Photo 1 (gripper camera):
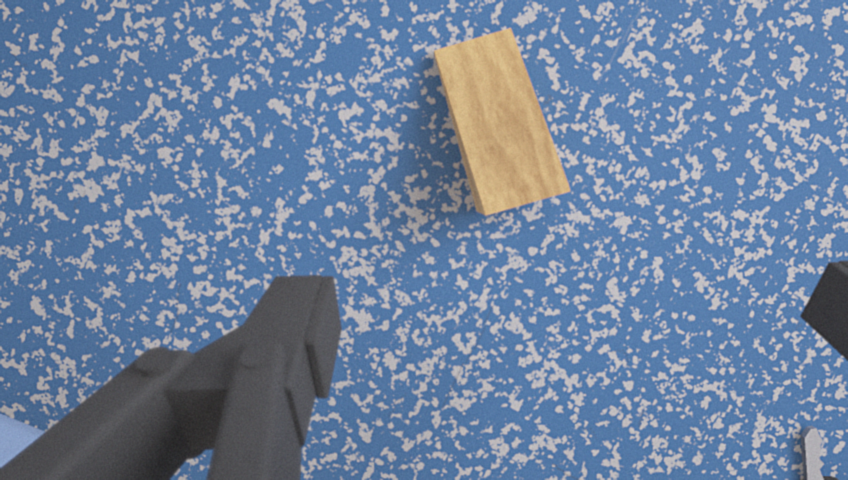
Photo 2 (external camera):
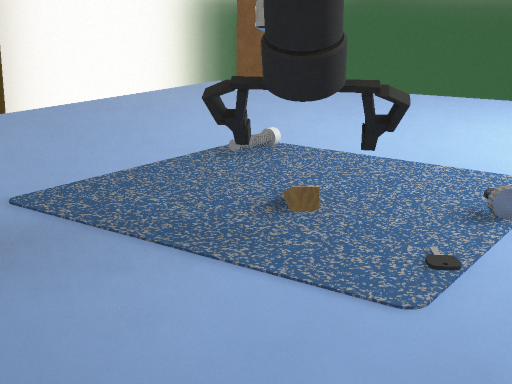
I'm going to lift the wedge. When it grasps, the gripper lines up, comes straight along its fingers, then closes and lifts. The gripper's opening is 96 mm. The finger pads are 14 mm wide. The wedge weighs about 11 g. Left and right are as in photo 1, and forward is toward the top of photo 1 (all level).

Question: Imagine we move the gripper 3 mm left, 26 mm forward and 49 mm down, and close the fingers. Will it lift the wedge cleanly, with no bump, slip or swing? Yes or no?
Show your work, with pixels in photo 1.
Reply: Open fingertips: (357, 178) and (675, 170)
Their height above the table: 18 mm
Way in: clear.
The fingers overlap it by 9 mm from their tips.
Width at the pads: 27 mm
Once gripped, the pads press on it about 10° from head-on.
Weight: about 11 g
Center of mass: (501, 141)
The pads can hold that.
Answer: Yes
